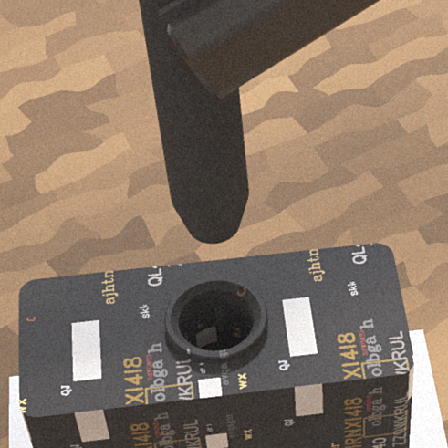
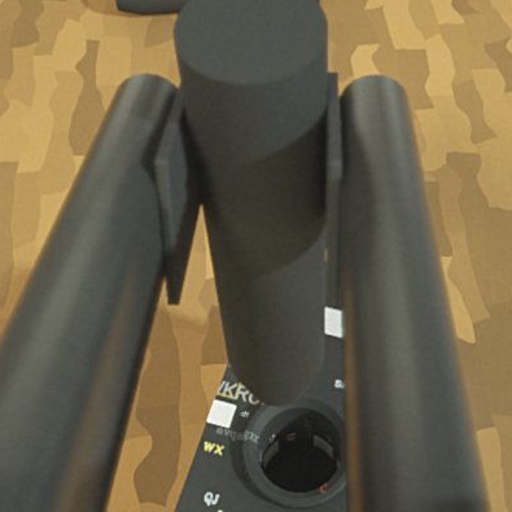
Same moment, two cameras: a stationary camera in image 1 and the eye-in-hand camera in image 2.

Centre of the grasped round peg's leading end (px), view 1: [213, 223]
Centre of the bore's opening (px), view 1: [215, 315]
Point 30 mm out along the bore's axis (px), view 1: [207, 245]
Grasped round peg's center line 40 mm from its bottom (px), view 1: [199, 109]
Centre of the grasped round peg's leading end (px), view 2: [278, 375]
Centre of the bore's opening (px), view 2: [299, 445]
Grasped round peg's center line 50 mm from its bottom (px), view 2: [267, 237]
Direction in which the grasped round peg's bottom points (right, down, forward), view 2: [0.01, 0.66, 0.75]
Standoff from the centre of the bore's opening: 41.7 mm
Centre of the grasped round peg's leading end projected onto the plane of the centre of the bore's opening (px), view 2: [284, 451]
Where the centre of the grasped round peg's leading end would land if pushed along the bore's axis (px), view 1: [225, 324]
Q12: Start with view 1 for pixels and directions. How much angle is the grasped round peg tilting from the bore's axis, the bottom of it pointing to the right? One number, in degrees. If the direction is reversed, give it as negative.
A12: 1
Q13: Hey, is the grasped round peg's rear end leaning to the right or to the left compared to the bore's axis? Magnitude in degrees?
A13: Left, 1°
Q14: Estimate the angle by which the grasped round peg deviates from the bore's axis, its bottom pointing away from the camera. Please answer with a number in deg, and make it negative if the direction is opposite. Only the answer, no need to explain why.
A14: 0
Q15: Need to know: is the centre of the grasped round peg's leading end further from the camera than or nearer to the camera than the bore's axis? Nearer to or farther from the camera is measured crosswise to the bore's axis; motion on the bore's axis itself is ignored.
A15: Nearer
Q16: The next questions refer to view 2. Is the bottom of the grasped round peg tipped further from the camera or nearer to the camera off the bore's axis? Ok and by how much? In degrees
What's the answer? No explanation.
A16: Nearer, 1°
